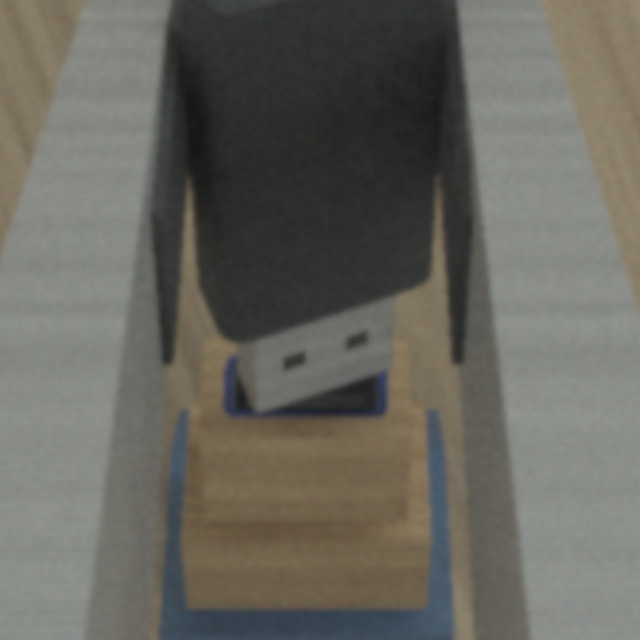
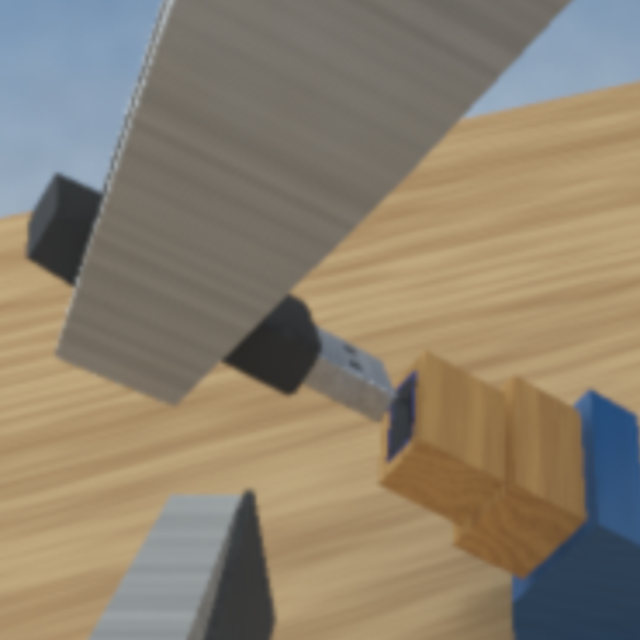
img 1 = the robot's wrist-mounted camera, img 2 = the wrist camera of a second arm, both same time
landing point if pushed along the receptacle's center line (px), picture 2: (407, 405)
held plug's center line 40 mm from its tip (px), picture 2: (94, 242)
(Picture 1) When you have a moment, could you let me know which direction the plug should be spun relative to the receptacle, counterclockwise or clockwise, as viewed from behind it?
Clockwise
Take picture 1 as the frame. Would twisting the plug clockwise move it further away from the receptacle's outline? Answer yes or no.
No
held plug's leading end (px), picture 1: (315, 370)
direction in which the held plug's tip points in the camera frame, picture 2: [0.78, 0.42, 0.47]
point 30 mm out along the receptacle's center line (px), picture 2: (195, 308)
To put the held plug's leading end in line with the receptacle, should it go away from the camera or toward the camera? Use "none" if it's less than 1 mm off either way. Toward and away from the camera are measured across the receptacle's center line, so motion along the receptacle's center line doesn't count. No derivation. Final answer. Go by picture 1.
away
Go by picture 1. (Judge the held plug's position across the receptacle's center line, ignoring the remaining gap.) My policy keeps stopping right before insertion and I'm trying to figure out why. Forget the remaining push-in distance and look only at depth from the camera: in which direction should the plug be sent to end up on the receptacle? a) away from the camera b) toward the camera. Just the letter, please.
a
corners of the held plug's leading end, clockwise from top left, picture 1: (237, 371), (372, 326), (394, 369), (256, 415)
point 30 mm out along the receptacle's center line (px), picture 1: (303, 148)
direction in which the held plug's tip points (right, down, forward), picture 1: [0.00, 0.73, 0.68]
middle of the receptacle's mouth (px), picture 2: (401, 416)
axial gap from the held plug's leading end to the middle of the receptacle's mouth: 4.1 mm
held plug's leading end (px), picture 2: (381, 391)
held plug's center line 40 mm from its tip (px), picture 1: (313, 23)
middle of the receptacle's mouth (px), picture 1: (305, 385)
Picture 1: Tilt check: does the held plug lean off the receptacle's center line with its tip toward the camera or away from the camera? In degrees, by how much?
0 degrees
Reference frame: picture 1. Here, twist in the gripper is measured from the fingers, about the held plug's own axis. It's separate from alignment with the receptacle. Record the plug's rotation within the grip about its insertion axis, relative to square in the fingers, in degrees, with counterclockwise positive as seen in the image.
+22°
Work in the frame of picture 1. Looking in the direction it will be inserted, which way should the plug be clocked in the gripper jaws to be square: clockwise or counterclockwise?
Clockwise
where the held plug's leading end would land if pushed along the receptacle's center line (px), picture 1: (315, 399)
